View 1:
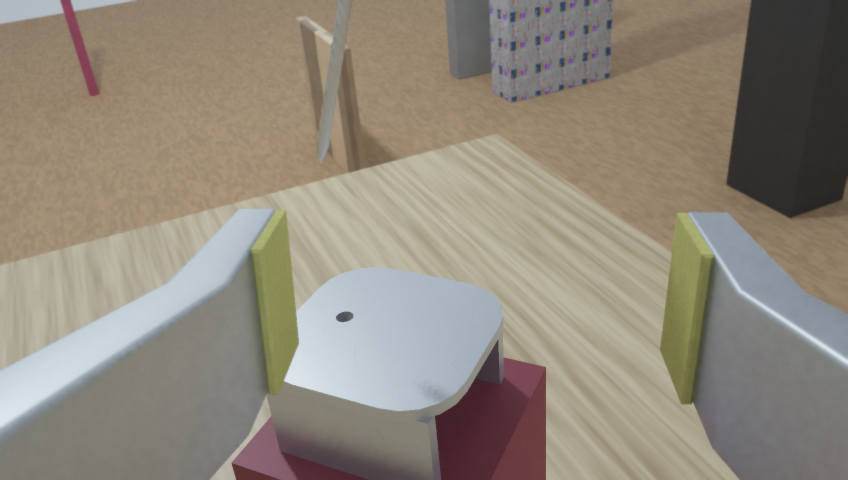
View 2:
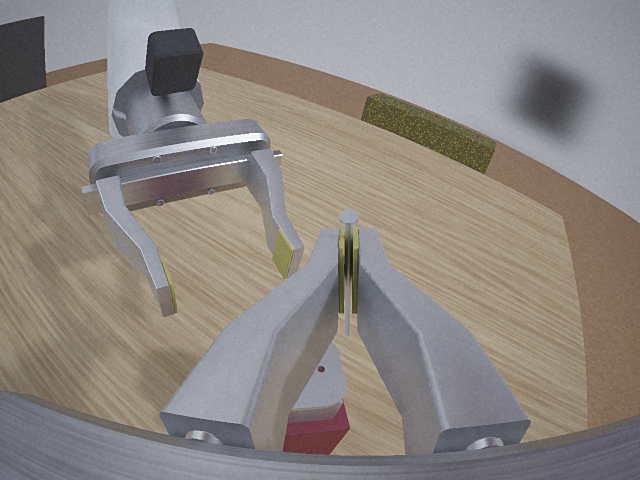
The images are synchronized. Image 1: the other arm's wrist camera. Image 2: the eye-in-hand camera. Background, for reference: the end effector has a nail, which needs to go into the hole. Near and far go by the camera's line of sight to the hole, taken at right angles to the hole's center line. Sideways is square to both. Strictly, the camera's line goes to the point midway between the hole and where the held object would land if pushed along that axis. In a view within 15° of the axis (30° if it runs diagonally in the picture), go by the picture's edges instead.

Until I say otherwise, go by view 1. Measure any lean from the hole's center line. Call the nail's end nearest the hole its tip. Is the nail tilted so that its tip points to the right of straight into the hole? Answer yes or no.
no

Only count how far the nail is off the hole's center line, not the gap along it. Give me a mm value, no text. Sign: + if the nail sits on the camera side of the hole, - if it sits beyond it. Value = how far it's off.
-5.6

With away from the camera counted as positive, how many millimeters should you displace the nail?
-5.6 mm

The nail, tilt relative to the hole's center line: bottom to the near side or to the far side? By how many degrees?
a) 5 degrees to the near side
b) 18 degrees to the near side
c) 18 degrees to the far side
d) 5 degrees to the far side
d
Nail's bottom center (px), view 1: (319, 163)
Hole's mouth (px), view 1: (344, 316)
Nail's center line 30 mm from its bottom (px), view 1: (342, 22)
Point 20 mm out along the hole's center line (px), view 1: (332, 240)
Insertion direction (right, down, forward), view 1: [0.08, 0.85, 0.51]
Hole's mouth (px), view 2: (321, 369)
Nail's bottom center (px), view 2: (347, 336)
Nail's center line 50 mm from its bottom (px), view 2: (348, 262)
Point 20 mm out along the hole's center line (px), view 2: (330, 347)
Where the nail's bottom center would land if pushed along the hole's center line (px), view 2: (329, 376)
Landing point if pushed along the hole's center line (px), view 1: (342, 302)

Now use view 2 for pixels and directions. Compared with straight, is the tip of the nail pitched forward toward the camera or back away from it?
The tip is pitched back away from the camera.

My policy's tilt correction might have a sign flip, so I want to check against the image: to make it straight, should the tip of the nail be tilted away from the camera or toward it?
The tip should be tilted toward the camera.

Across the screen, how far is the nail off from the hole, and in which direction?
5.2 mm to the right
